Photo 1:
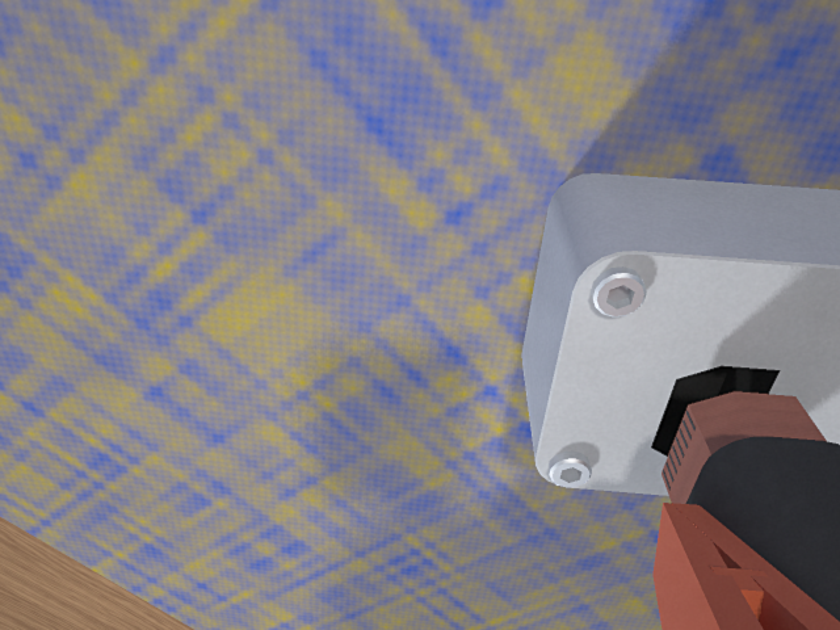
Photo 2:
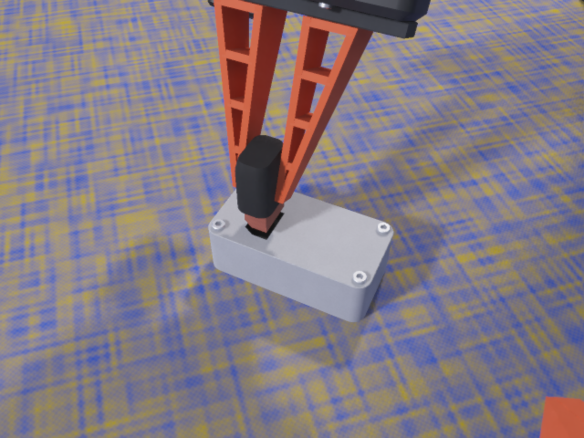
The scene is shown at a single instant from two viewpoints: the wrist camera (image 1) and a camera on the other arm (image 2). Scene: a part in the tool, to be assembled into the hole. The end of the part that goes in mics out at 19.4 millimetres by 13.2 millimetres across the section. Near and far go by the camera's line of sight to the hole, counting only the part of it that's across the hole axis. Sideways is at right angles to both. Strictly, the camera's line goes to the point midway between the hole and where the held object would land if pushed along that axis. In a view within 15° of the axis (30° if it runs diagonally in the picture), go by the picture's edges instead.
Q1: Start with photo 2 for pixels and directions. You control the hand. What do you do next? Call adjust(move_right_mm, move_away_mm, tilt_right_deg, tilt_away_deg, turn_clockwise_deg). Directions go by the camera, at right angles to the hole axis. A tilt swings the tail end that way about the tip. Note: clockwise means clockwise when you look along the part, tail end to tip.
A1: adjust(0.0, 0.1, 0, 0, 0)
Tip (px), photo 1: x=720, y=443
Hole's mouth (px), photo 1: x=708, y=418
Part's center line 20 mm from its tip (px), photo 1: x=783, y=571
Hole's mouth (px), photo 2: x=263, y=221
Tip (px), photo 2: x=263, y=215
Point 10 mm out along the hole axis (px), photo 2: x=263, y=207
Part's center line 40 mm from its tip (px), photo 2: x=261, y=151
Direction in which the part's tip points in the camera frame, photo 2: [-0.01, 0.68, 0.73]
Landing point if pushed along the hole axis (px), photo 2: x=263, y=222
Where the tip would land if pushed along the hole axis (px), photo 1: x=708, y=419

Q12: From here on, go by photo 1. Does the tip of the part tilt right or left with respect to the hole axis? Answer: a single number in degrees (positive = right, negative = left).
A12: -0.1

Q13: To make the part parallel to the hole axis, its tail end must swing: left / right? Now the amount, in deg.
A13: Left, 0.1°
